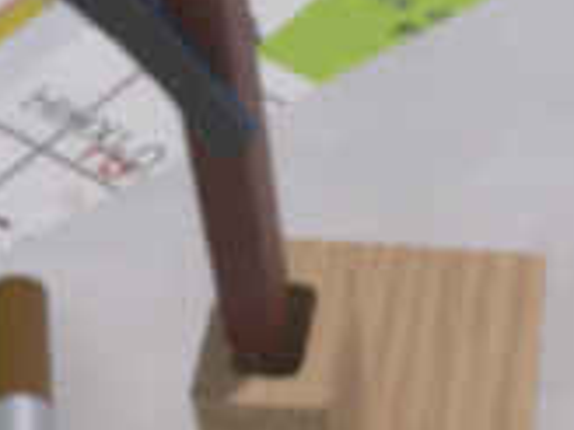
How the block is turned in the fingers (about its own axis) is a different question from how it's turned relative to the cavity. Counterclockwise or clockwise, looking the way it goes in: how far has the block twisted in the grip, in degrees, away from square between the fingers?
clockwise, 6 degrees
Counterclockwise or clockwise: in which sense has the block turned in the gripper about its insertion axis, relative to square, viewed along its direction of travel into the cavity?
Clockwise
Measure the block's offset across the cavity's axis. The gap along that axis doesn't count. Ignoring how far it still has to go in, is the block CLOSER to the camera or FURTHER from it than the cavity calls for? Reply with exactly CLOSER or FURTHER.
FURTHER
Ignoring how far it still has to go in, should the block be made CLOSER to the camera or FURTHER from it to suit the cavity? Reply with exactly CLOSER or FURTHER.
CLOSER
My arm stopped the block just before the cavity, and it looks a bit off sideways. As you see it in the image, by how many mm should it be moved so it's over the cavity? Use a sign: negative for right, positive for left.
-3 mm
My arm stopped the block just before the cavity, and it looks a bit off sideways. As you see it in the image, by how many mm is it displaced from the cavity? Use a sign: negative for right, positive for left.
+3 mm
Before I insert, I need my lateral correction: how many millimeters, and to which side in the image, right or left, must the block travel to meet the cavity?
3 mm, right
